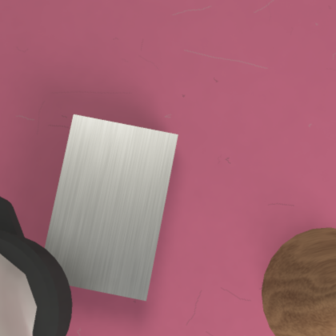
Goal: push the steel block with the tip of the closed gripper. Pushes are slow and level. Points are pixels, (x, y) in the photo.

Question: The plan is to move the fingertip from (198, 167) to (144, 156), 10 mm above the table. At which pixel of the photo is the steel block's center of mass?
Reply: (110, 208)

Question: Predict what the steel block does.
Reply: It slides, and turns counterclockwise by about 20° (seen from above).
